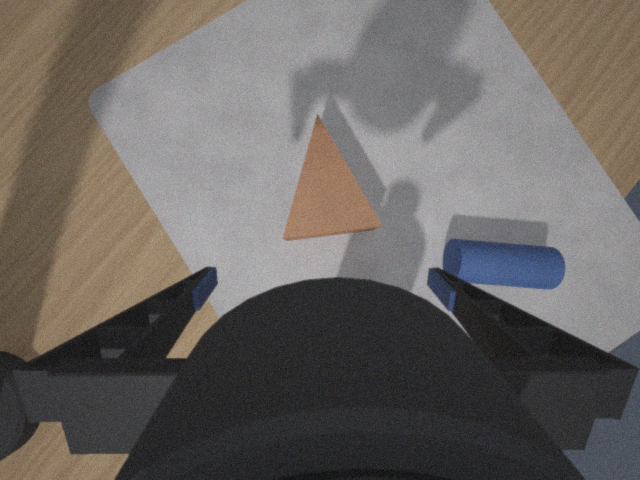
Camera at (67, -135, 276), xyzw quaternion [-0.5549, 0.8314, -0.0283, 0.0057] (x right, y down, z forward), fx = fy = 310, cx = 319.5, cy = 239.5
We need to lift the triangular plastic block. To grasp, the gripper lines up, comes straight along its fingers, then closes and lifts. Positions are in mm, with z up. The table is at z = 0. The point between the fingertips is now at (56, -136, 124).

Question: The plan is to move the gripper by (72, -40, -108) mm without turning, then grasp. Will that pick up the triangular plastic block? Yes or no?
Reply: Yes

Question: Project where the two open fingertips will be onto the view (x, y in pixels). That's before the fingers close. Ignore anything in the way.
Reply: (270, 170) and (390, 172)

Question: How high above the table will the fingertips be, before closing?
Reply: 15 mm

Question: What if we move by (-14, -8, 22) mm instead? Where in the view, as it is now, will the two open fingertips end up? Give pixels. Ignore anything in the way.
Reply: (232, 301) and (476, 301)

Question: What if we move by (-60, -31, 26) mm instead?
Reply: (324, 388) and (577, 387)

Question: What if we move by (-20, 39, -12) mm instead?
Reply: (168, 339) and (366, 339)

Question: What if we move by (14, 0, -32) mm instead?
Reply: (225, 250) and (398, 251)

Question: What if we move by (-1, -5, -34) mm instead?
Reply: (243, 270) and (414, 270)

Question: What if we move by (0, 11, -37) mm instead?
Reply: (218, 278) and (388, 279)

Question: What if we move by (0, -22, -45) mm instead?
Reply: (271, 257) and (432, 258)

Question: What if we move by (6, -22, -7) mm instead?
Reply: (258, 247) and (456, 248)
